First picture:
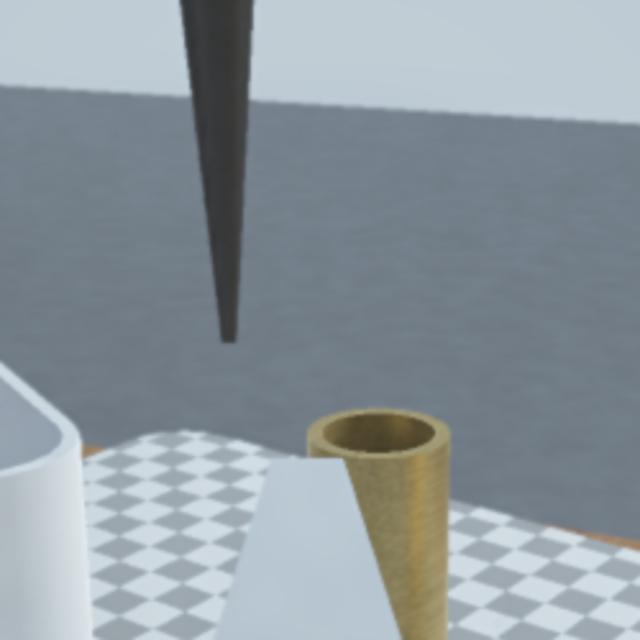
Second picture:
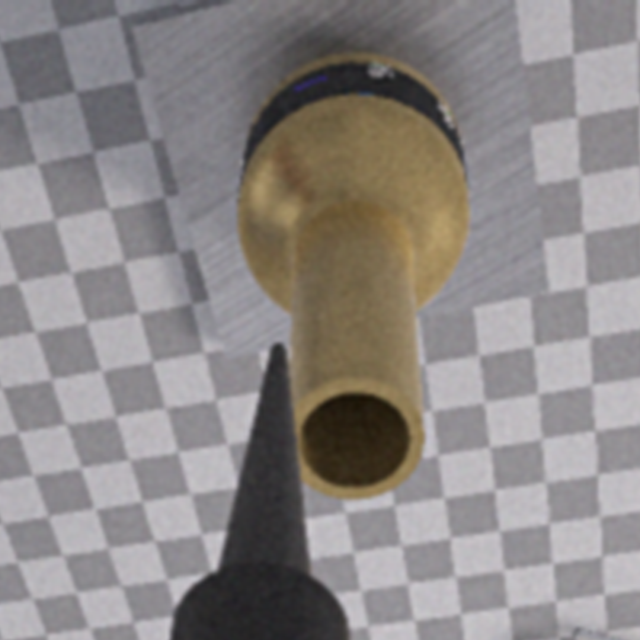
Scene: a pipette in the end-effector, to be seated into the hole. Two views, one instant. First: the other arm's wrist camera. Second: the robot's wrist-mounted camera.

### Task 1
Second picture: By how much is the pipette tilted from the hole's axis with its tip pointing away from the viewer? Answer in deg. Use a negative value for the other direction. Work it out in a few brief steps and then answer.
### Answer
Tip at [278, 350]
30 mm back along its center line: [268, 513]
If it were straight, that would be at [268, 514]
The difference has a component of 1.2 px toward the viewer
At about 9.14 px/mm, that's 1.2 / 9.14 = 0.1 mm
Its rear end leans asin(0.1 / 30) = 0° that way
Final answer: 0

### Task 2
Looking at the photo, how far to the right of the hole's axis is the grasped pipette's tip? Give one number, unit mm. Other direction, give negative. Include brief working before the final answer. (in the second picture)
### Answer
Tip at [278, 350], hole at [354, 441]
Gap along the axis ≈ 9.2 mm
Pushed straight in, it lands at [281, 309]
Its miss has a component of 76.6 px to the left
Scale that way ≈ 8.79 px/mm
Offset = 76.6 / 8.79 = 8.7 mm
Final answer: -8.7

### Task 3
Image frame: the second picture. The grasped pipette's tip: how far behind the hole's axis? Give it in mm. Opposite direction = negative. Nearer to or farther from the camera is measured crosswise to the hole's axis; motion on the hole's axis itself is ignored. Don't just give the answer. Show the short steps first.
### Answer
The second picture: tip at [278, 350], hole at [354, 441]
The first picture: tip at [229, 341], hole at [378, 432]
Let g be the gap along the axis, d the offset away from the second picture's camera, and s the offset to the right in the second picture
s ≈ -8.7 mm
In the second picture it looks -9.6 mm out along the axis: 0.53 g + 0.85 d + 0.04 s = -9.6
In the first picture it looks 10.8 mm out along the axis: 0.94 g - 0.26 d + 0.23 s = 10.8
Solving: g = 9.0 mm, d = -16.5 mm
Final answer: -16.5
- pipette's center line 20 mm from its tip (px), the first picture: [223, 174]
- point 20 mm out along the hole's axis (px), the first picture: [377, 265]
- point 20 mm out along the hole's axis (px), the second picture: [355, 541]
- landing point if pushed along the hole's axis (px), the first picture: [231, 413]
